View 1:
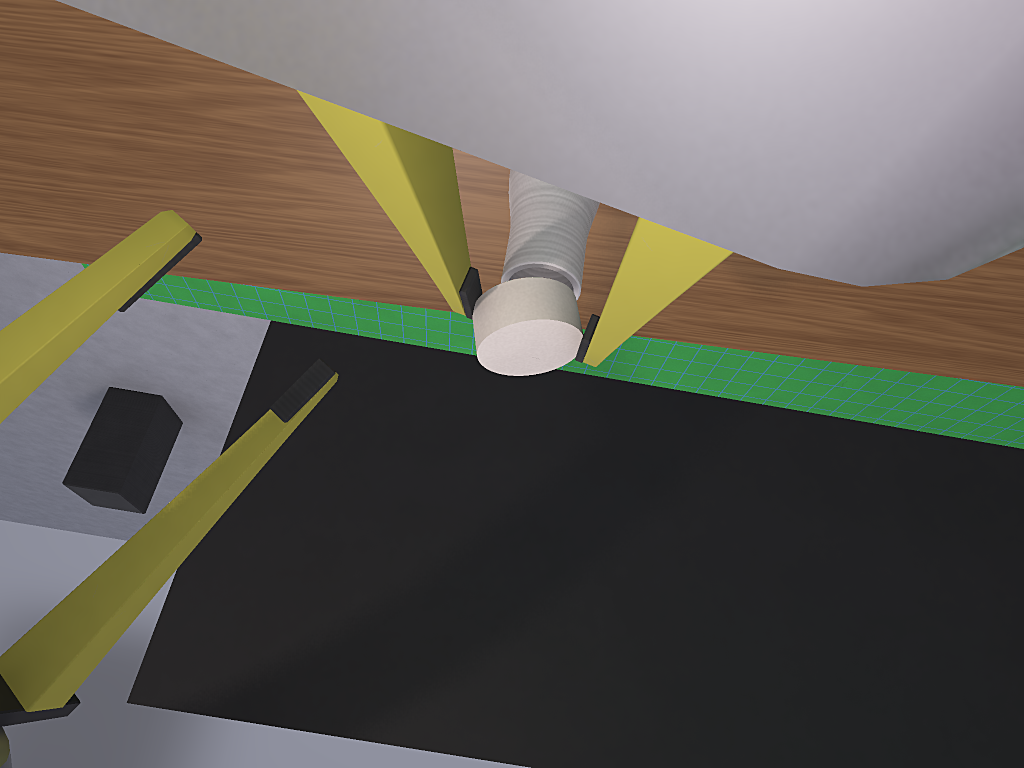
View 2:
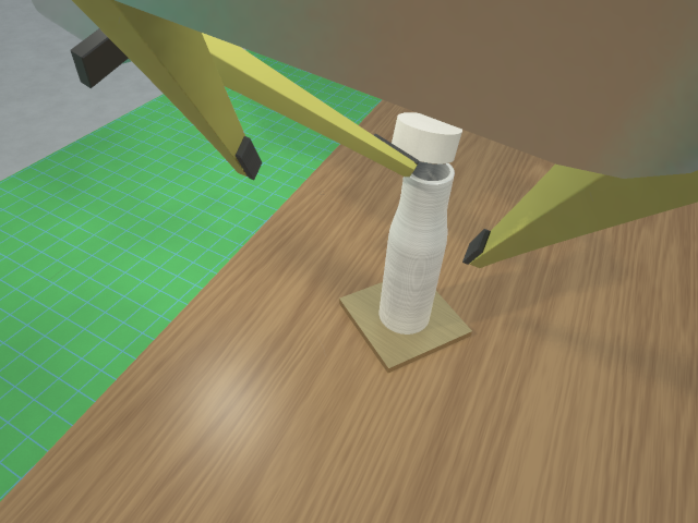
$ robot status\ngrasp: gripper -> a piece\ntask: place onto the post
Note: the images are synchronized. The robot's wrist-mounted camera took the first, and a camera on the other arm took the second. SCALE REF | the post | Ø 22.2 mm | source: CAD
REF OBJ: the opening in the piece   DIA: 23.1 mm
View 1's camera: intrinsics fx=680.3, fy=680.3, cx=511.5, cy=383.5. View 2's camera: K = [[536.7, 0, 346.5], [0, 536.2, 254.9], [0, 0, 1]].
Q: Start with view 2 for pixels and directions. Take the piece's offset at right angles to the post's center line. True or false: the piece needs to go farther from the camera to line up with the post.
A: True

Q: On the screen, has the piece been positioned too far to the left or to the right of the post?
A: It has been positioned too far to the left.

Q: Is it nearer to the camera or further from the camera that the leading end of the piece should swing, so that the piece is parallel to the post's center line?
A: Further

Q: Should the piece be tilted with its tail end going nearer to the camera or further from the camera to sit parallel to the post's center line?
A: Nearer

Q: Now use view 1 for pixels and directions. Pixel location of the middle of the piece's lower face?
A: (524, 308)

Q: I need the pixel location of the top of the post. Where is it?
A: (540, 288)

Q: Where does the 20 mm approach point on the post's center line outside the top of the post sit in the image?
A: (531, 349)

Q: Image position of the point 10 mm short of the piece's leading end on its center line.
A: (529, 340)

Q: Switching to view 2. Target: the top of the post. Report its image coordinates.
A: (429, 169)

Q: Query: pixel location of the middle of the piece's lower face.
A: (422, 152)

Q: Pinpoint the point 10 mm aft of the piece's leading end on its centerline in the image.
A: (428, 129)

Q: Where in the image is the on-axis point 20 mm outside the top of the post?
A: (436, 129)

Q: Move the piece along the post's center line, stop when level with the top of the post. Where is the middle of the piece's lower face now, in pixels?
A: (419, 170)

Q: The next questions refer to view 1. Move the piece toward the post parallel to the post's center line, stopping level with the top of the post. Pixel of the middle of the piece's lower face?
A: (528, 279)

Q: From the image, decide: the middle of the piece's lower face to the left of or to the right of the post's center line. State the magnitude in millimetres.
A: Left, 3.6 mm
